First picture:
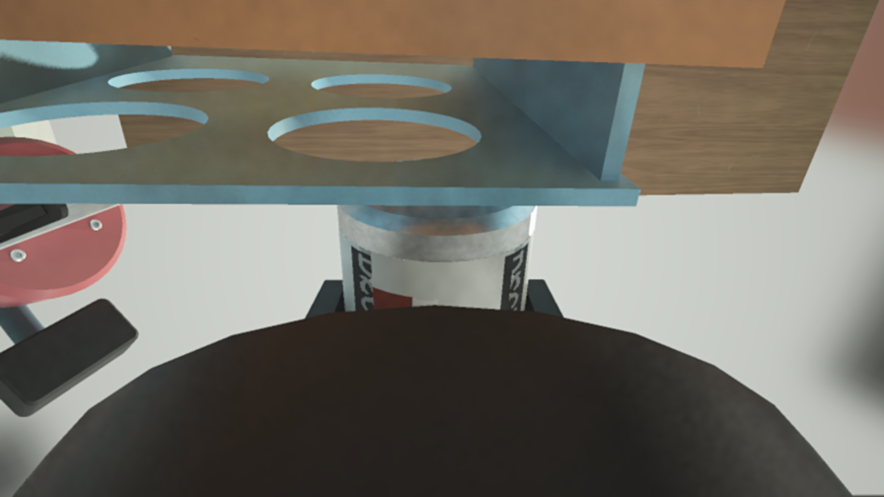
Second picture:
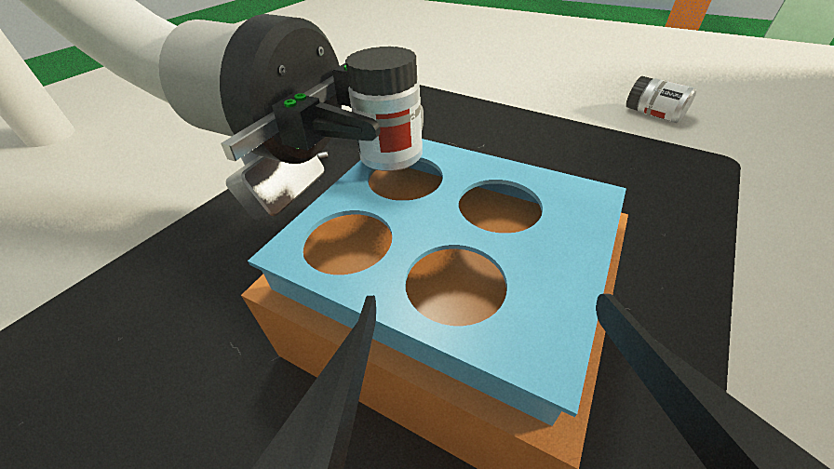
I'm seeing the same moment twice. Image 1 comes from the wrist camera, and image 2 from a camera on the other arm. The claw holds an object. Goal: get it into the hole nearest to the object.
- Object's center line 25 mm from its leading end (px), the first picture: x=435, y=298
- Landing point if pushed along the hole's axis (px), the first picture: x=438, y=168
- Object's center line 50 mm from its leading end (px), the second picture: x=382, y=68
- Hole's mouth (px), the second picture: x=405, y=176
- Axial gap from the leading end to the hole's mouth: 3 mm
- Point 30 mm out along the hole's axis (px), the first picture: x=380, y=268
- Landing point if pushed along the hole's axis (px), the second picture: x=391, y=160
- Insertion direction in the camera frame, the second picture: [0.03, 0.71, 0.70]
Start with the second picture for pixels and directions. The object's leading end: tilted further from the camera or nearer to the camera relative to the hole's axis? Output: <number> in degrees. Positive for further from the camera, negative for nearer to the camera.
-1.5
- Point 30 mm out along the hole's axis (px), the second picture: x=401, y=128
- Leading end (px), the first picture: x=437, y=183
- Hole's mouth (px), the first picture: x=377, y=143
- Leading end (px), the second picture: x=391, y=156
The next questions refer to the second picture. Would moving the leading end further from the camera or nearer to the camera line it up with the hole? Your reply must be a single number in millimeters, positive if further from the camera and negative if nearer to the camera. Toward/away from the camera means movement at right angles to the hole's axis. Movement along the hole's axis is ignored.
-18
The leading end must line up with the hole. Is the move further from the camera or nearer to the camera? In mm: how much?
Nearer, 18 mm
